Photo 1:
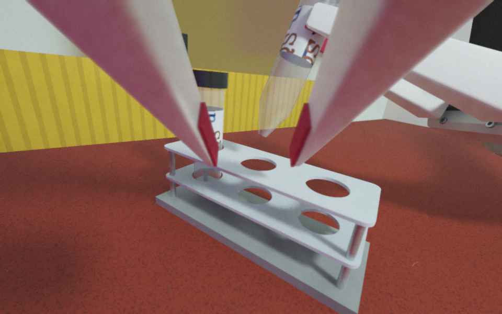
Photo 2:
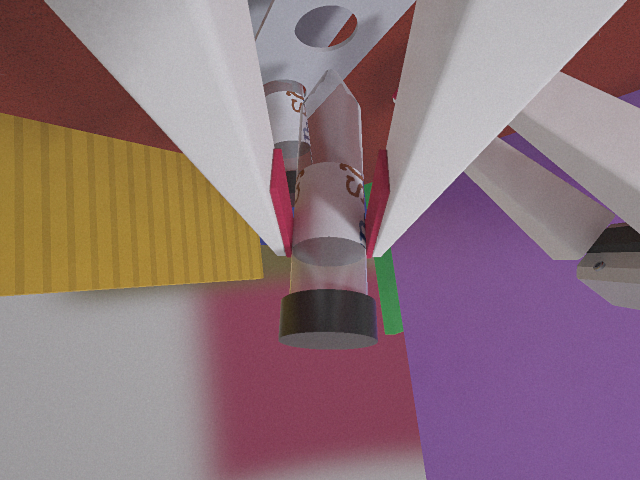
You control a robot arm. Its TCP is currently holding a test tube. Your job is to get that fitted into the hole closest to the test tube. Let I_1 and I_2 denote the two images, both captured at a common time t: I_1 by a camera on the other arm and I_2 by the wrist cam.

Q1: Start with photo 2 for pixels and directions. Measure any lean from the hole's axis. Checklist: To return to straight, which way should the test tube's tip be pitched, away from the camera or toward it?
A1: The tip should be pitched 18° toward the camera.
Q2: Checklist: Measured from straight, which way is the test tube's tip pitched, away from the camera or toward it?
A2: The tip is pitched 18° away from the camera.
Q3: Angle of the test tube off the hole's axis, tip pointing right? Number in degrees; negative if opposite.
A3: 6
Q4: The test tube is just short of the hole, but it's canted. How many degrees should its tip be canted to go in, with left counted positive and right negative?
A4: +6°
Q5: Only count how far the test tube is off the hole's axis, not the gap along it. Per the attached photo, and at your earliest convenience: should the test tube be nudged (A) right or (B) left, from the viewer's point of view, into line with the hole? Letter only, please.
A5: A
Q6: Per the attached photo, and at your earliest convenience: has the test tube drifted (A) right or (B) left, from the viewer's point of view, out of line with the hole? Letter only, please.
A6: B
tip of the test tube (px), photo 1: [262, 135]
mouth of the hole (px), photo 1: [258, 163]
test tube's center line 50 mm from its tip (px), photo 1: [293, 65]
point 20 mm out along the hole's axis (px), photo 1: [261, 137]
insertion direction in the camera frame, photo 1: [-0.09, 0.93, 0.36]
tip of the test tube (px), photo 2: [330, 75]
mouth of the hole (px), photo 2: [326, 30]
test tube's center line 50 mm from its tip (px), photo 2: [329, 174]
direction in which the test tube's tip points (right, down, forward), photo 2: [0.02, -0.90, 0.43]
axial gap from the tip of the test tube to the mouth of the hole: 20.9 mm
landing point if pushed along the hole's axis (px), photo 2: [324, 29]
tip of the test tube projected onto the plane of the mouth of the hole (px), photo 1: [259, 162]
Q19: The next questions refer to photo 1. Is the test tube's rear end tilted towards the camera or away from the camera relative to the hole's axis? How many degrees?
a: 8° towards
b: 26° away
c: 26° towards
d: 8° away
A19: d
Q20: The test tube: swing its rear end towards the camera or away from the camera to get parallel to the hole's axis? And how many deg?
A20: towards, 8°
